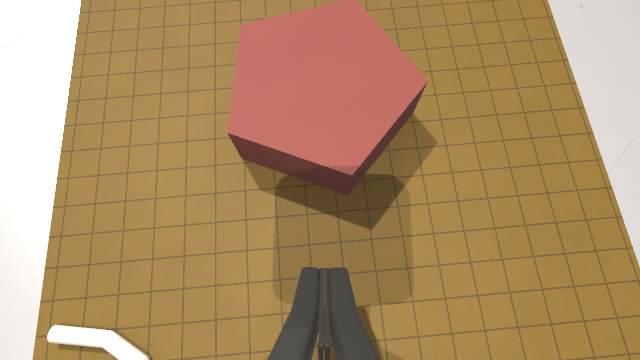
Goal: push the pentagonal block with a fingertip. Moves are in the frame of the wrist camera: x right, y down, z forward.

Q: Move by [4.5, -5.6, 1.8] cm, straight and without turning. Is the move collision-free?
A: Yes
